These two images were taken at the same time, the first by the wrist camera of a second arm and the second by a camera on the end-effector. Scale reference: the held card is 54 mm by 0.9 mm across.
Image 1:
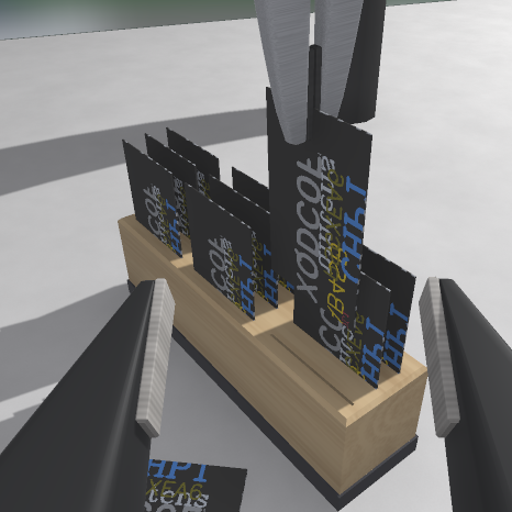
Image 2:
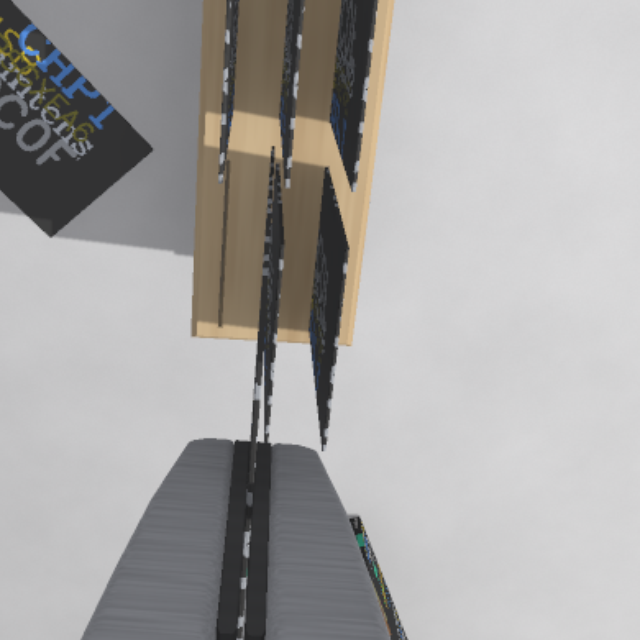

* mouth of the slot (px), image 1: x=309, y=367
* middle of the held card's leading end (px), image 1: x=310, y=298
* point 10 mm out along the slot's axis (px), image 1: x=309, y=350
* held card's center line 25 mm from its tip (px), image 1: x=311, y=252
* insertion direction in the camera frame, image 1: [0.00, 0.81, 0.58]
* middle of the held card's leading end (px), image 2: x=266, y=245
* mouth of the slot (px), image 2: x=223, y=247
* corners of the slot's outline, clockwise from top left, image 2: x=226, y=163, x=230, y=163, x=222, y=324, x=217, y=324
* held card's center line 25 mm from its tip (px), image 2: x=262, y=296
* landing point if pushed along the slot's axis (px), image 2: x=265, y=208
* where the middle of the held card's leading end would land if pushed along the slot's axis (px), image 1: x=309, y=339
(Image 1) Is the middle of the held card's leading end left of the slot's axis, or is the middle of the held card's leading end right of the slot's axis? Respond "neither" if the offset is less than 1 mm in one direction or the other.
neither
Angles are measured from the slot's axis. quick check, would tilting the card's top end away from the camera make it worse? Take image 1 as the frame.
no
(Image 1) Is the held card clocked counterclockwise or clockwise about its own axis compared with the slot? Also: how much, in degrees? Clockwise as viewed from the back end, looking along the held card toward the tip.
0°
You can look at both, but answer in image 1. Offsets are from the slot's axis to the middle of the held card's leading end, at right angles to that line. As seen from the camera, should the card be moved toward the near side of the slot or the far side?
near
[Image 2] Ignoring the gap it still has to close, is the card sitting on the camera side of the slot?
Yes
